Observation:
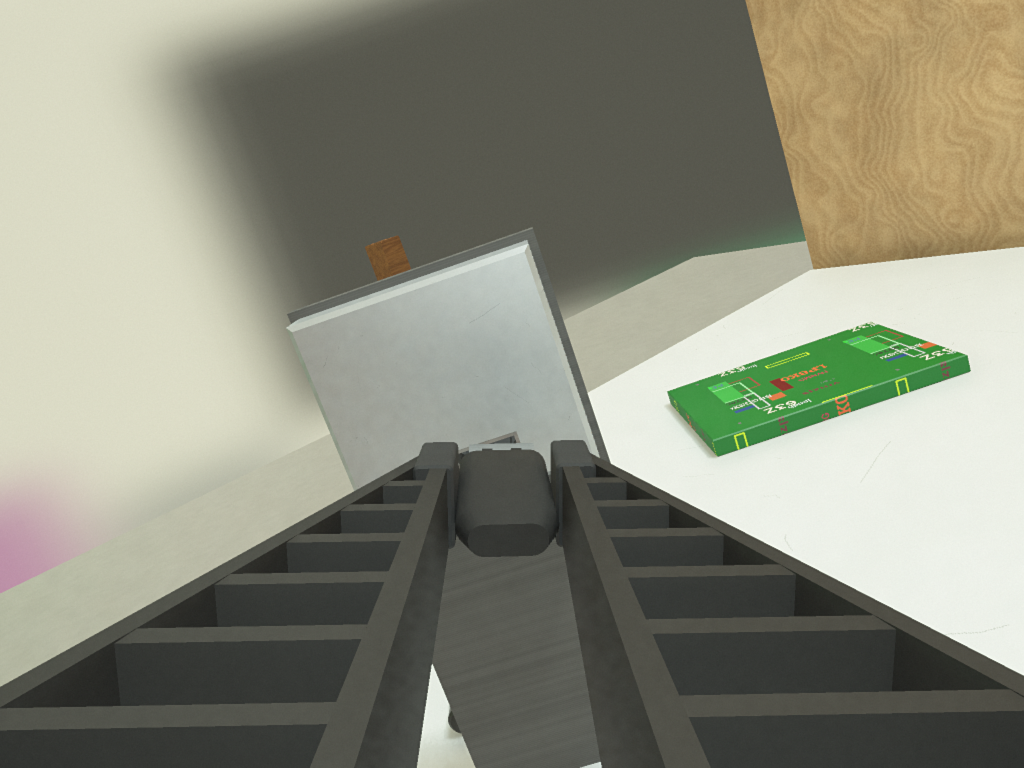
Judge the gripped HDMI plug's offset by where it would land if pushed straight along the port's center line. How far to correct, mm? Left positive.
3.0 mm
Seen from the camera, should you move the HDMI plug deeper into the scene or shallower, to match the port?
Deeper
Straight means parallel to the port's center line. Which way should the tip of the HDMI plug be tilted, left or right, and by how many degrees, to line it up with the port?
Right, 2 degrees
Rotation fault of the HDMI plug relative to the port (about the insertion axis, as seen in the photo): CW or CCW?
CW
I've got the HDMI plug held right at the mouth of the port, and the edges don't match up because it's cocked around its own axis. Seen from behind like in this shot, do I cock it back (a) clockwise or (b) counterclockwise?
b
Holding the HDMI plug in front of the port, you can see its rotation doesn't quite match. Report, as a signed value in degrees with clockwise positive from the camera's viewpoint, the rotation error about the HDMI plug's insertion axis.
+18 degrees
